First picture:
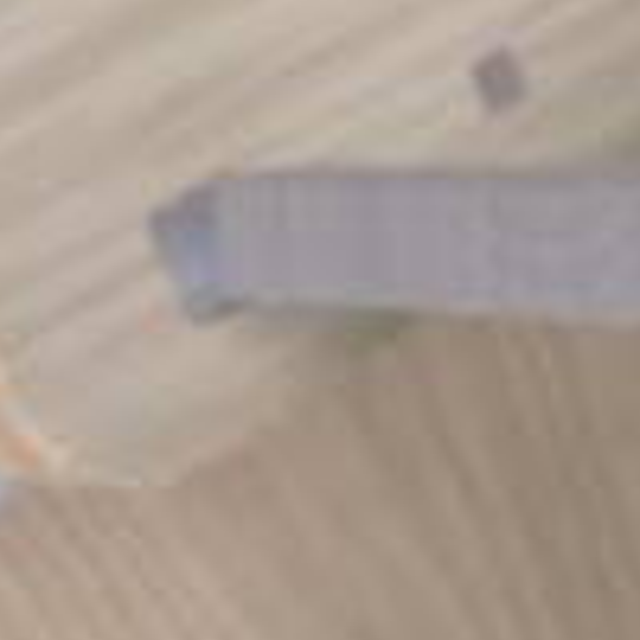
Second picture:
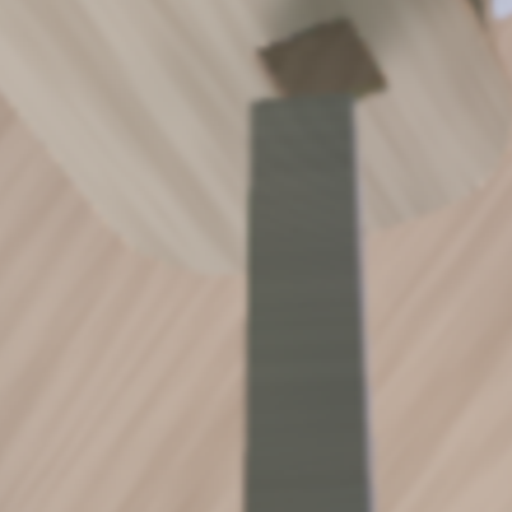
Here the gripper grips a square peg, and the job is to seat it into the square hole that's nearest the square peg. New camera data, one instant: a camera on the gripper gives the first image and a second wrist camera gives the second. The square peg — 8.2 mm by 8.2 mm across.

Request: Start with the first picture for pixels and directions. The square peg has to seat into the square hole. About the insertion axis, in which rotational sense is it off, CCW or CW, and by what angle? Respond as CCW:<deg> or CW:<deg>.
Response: CW:21.6

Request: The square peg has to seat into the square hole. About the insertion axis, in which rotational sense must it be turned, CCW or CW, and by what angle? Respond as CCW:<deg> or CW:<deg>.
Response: CCW:21.6

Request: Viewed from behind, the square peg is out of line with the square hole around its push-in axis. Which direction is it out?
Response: Clockwise

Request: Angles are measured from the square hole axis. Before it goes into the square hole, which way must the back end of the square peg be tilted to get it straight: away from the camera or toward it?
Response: The back end must be tilted 1.6° toward the camera.

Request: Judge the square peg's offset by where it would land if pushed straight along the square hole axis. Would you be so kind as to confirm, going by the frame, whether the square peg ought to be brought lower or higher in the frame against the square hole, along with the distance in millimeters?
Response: Lower, 1.2 mm

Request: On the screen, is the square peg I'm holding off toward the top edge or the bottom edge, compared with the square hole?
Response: top
